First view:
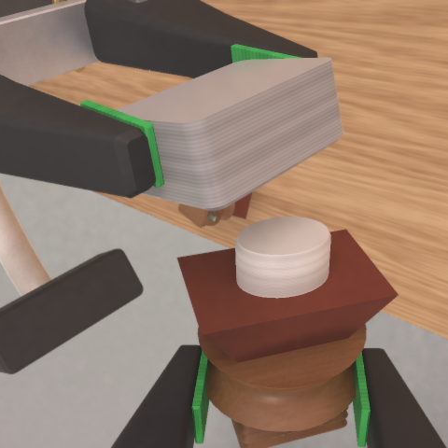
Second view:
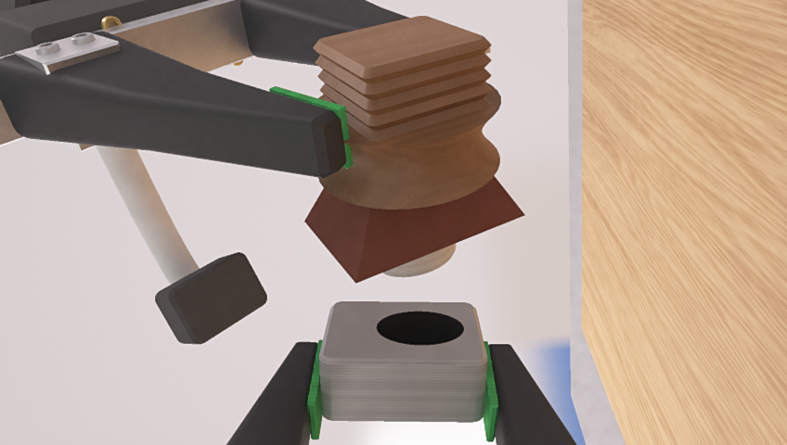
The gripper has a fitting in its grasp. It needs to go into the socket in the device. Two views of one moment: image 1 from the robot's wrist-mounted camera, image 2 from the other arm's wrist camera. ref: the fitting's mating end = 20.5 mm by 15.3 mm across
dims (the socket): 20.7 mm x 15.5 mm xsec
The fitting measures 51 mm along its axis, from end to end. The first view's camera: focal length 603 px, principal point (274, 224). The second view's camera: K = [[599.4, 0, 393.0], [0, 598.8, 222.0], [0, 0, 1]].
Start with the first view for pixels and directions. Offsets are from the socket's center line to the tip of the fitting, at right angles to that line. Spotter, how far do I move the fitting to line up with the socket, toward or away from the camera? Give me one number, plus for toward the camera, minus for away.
-4.4 mm
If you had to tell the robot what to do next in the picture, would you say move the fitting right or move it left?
I'd say move it left.
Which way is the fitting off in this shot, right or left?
It's off to the right.
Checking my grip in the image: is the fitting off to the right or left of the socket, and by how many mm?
Right, 2.2 mm
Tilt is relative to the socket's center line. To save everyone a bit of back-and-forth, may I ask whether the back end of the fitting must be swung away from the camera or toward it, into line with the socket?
Toward
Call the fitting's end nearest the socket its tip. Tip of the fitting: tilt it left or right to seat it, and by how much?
Left by 11°
